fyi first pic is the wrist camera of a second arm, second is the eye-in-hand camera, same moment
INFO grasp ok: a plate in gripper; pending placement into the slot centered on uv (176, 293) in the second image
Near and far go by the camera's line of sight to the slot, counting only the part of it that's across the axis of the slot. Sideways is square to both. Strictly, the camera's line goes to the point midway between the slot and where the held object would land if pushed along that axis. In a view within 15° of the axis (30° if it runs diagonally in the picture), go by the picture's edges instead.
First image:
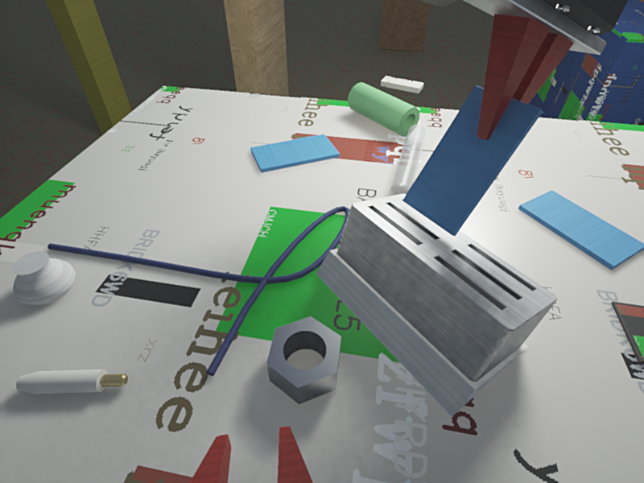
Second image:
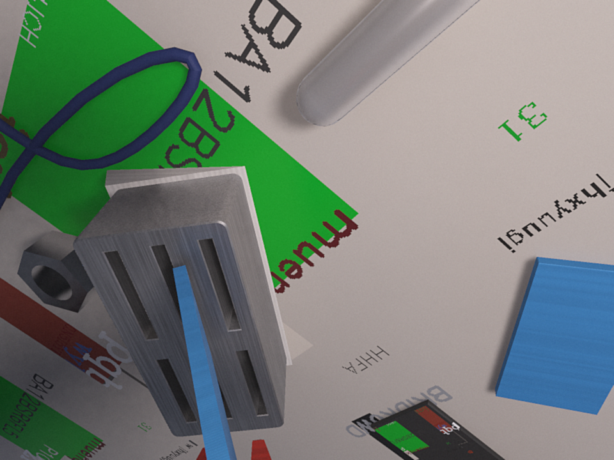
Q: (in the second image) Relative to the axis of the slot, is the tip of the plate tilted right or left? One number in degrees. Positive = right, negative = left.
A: -17

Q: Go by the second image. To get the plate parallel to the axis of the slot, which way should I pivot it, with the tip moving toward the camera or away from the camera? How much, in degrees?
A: Toward, 12°

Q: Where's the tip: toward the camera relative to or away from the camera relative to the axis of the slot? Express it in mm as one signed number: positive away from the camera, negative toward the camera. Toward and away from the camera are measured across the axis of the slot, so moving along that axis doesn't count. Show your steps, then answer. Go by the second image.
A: The second image: tip at (193, 313), slot at (176, 293)
The first image: tip at (427, 217), slot at (411, 219)
Let g be the gap along the axis, d the offset away from the second image's camera, and s the offset to the right in the second image
s ≈ 7.0 mm
In the second image it looks 4.3 mm out along the axis: 0.68 g + 0.73 d - 0.03 s = 4.3
In the first image it looks 3.9 mm out along the axis: 0.9 g - 0.39 d + 0.21 s = 3.9
Solving: g = 3.8 mm, d = 2.6 mm
Answer: +2.6

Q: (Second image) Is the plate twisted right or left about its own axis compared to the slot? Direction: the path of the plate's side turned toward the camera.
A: Right

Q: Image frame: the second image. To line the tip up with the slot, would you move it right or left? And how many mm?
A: Left, 7.0 mm

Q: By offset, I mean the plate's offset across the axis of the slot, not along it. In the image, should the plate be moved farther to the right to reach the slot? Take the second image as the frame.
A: No
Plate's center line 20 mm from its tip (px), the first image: (448, 186)
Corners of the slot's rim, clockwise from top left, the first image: (385, 202), (390, 201), (440, 237), (435, 239)
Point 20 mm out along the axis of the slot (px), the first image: (425, 187)
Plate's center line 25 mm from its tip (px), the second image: (205, 368)
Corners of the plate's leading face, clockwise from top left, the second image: (172, 268), (185, 264), (210, 352), (199, 356)
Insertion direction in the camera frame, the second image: [-0.01, -0.52, 0.85]
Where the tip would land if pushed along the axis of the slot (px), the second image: (195, 305)
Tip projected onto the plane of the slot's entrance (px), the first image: (424, 223)

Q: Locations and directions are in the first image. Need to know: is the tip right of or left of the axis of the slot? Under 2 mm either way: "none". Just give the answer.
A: Right

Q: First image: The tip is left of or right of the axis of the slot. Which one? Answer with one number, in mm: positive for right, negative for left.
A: +7.4
